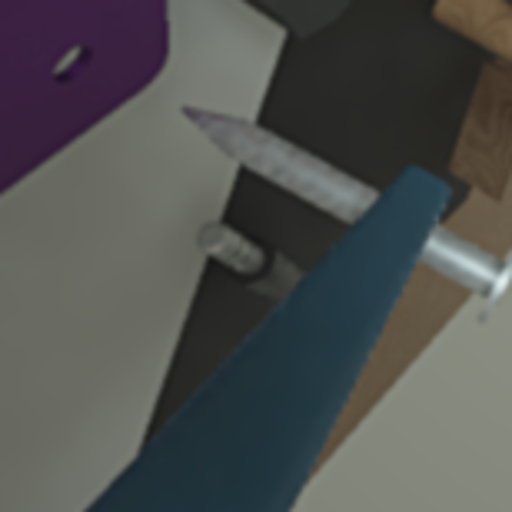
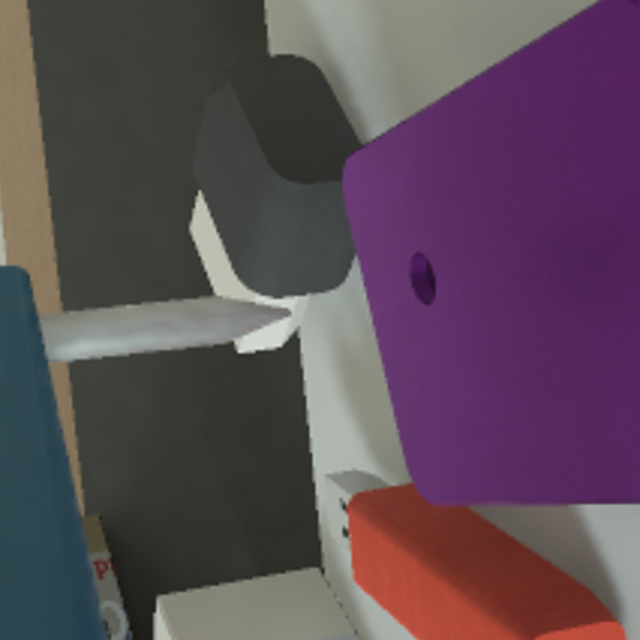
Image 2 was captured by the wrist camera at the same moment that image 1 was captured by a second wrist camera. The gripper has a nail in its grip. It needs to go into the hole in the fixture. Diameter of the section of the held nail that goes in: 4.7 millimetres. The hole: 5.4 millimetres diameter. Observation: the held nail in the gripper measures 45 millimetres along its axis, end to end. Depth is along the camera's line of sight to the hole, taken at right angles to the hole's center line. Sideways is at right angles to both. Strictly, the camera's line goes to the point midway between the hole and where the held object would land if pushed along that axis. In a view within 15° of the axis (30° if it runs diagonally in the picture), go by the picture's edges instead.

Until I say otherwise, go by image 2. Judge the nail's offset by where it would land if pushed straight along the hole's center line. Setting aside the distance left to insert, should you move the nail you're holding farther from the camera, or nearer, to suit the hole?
Nearer

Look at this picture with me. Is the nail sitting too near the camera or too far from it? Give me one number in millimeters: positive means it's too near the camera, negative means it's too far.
-2.2 mm

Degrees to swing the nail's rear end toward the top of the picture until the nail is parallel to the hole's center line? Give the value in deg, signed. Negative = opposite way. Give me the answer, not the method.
-2

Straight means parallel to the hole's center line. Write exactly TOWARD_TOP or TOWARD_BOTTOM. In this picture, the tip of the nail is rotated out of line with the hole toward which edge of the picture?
TOWARD_BOTTOM

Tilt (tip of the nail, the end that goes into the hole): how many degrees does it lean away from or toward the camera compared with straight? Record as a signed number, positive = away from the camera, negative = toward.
-6°

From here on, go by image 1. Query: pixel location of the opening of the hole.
(74, 64)

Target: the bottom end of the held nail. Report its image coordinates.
(182, 107)

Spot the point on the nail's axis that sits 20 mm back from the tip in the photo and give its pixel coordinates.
(328, 188)

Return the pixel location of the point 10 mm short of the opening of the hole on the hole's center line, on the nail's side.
(141, 108)

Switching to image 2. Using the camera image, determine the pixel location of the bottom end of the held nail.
(290, 312)

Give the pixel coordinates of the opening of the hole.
(422, 278)

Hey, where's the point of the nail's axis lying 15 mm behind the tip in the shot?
(143, 328)

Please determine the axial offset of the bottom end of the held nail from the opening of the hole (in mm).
13.8

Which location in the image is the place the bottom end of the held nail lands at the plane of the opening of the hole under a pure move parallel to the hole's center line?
(415, 294)

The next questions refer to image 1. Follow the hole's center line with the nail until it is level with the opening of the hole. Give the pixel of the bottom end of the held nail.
(90, 46)
